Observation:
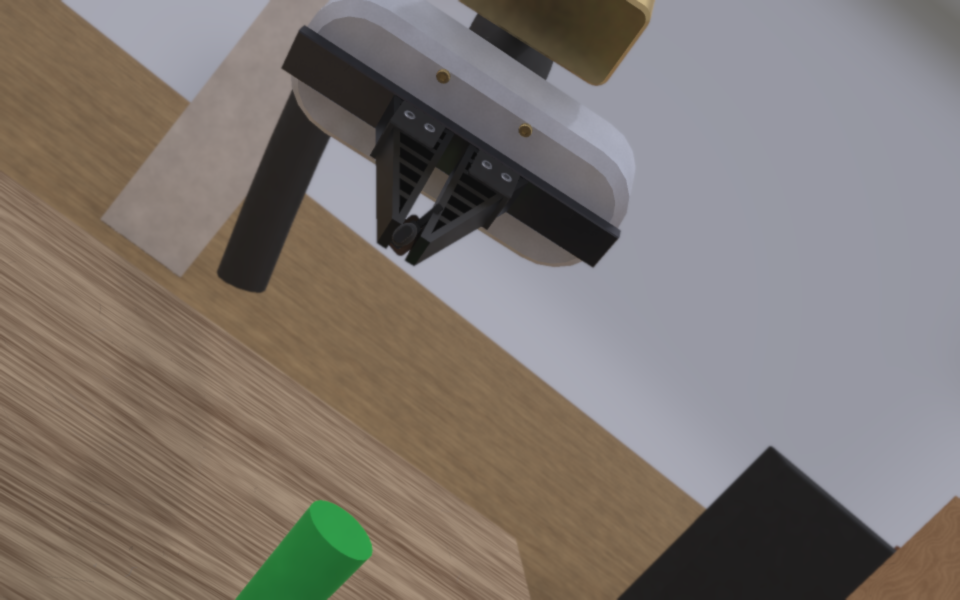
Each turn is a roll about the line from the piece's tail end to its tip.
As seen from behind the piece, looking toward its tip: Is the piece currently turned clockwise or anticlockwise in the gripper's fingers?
anticlockwise
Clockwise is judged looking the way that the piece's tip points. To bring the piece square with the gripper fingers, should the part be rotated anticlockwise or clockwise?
clockwise
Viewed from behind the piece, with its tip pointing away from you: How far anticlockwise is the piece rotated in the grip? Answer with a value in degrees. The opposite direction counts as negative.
+18
